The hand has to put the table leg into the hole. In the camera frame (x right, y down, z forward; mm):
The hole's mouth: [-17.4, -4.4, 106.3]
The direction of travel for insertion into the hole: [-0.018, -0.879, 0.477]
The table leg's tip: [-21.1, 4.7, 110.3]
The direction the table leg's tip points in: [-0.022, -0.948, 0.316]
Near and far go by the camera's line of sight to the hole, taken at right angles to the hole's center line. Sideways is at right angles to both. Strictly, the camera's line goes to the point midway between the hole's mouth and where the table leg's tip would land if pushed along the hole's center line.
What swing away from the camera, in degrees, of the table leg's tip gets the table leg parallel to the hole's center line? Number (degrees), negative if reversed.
+9.8

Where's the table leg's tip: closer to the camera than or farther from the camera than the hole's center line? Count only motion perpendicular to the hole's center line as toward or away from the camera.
Farther

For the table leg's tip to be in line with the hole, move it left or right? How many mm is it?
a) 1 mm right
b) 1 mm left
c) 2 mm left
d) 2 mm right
d

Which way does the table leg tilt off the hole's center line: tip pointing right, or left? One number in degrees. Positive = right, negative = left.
-2.2
